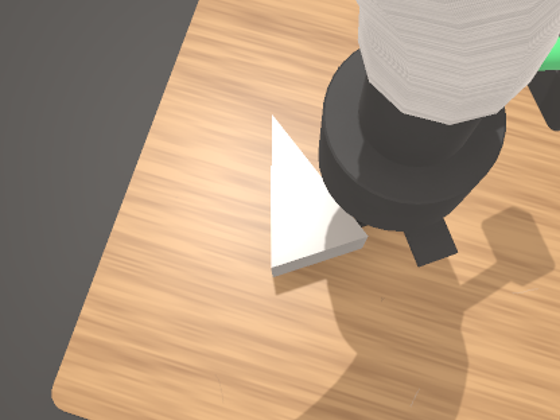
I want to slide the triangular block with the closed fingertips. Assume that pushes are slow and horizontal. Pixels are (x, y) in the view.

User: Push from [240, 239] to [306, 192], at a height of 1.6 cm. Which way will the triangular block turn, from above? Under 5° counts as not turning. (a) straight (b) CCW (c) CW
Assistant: c
